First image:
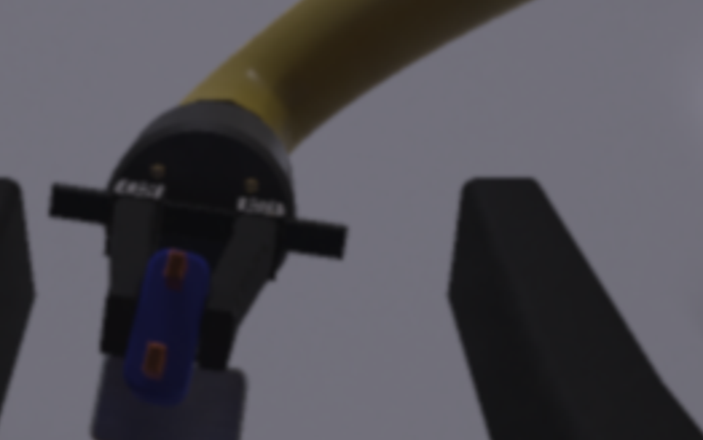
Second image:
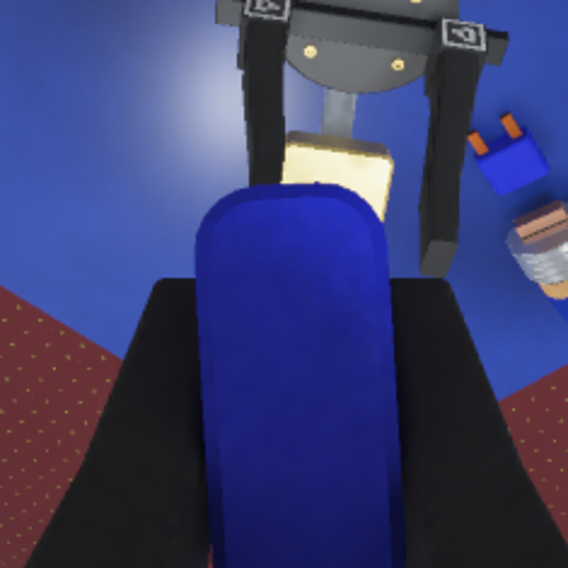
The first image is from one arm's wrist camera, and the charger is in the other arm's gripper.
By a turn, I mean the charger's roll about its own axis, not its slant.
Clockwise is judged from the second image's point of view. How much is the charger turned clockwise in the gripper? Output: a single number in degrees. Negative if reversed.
-3

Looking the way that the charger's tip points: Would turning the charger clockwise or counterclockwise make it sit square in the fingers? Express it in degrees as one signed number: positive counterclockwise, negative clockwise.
-3

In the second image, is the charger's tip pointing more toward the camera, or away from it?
away

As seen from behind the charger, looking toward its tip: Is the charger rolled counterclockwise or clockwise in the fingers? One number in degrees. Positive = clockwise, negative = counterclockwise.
-3

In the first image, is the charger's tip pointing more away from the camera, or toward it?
toward
